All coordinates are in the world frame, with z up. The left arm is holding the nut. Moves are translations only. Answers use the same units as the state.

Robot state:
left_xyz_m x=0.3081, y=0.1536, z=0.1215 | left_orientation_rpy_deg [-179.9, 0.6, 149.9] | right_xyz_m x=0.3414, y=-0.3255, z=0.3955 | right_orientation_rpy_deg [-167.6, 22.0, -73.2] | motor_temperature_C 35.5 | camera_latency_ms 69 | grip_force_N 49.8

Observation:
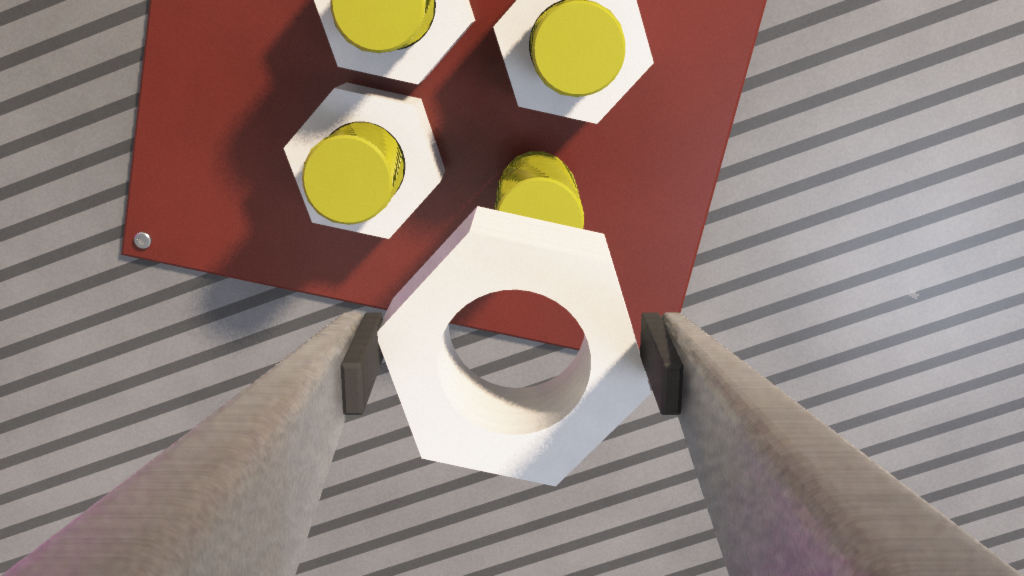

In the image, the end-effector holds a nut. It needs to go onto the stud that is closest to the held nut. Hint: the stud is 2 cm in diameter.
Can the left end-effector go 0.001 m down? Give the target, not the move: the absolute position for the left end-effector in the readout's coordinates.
x=0.3081, y=0.1536, z=0.1205
